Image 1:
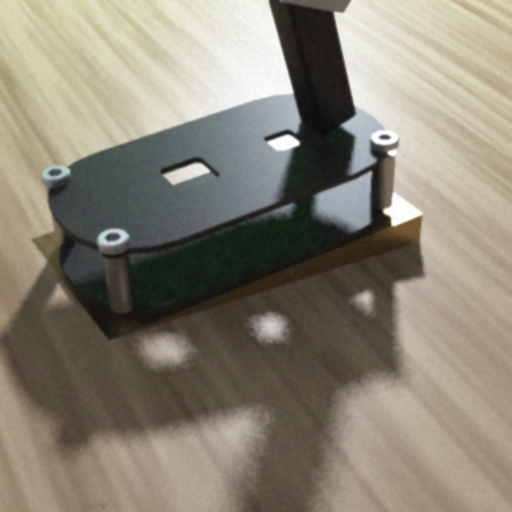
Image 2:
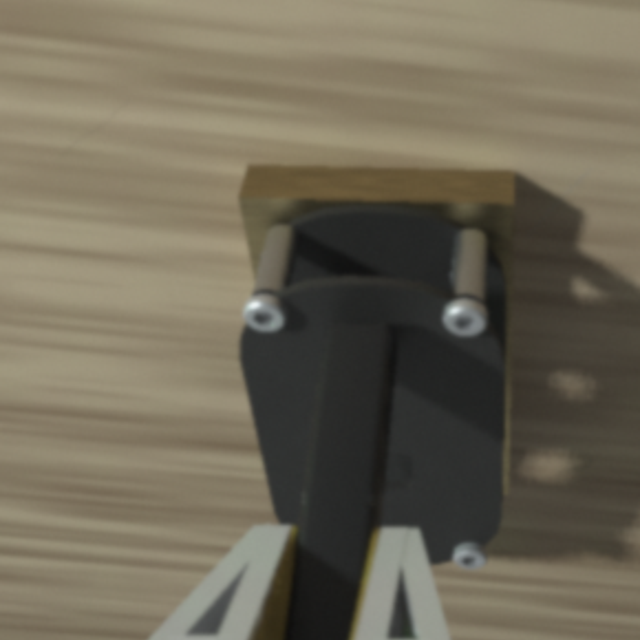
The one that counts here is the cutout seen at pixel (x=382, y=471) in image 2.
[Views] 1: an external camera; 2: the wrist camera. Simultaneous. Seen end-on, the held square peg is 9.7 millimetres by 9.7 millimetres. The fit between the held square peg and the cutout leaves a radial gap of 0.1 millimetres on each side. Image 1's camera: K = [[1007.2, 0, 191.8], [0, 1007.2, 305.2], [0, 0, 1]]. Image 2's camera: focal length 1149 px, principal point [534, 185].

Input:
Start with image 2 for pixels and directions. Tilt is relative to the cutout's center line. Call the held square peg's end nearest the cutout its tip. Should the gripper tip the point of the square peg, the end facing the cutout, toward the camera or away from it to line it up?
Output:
Away from it
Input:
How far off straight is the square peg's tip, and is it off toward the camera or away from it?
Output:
14.1°, toward the camera
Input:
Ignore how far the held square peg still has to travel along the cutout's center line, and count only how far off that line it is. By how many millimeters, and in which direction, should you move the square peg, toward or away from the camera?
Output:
34.7 mm away from the camera
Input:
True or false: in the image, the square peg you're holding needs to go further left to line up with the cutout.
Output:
False
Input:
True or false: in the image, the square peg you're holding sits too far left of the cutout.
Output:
True
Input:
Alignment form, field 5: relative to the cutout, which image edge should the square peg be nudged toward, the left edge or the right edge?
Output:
Right edge
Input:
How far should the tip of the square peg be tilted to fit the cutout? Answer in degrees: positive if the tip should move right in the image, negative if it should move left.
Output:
+1.9°
